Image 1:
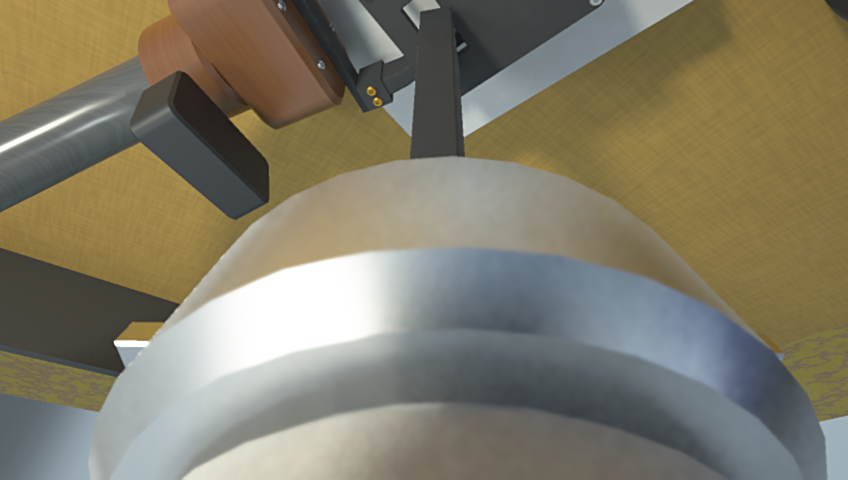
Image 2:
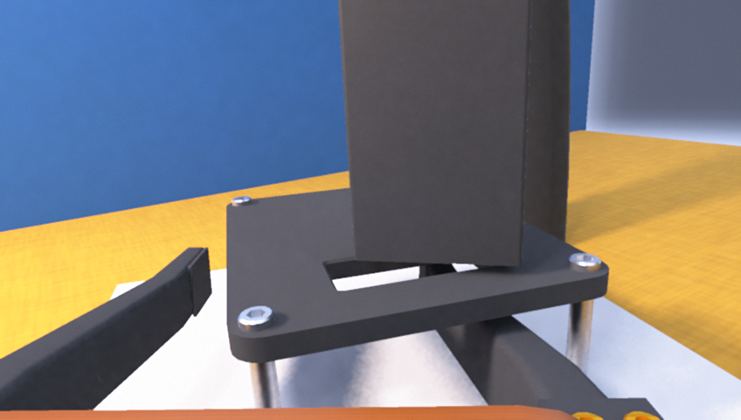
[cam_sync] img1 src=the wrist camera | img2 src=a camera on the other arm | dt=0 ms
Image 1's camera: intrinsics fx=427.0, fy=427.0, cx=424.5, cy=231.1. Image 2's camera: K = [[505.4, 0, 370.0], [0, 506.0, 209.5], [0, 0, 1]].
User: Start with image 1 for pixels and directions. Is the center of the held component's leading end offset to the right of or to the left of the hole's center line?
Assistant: right
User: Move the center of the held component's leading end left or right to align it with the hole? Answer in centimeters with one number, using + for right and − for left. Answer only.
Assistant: -0.3
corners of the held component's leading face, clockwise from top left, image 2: (368, 236), (517, 240), (522, 266), (353, 260)
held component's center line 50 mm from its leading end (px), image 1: (441, 95)
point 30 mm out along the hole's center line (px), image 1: (435, 57)
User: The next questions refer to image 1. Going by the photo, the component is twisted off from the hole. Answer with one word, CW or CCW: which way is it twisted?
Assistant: CW
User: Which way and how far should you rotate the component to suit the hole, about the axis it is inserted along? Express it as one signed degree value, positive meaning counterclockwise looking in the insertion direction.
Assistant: +27.6°
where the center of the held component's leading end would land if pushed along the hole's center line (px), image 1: (440, 42)
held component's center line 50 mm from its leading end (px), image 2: (435, 19)
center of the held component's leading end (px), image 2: (438, 249)
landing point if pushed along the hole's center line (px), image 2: (438, 261)
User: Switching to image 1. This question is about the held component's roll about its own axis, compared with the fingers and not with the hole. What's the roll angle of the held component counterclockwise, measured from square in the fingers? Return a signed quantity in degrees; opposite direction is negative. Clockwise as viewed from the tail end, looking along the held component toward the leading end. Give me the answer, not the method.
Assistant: 9.9
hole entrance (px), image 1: (435, 30)
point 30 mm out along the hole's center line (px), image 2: (405, 133)
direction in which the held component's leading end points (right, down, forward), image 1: [0.02, -0.75, 0.66]
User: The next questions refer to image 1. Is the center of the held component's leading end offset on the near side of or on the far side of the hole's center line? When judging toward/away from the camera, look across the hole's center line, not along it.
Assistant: far side
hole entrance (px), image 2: (408, 262)
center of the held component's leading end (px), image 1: (440, 44)
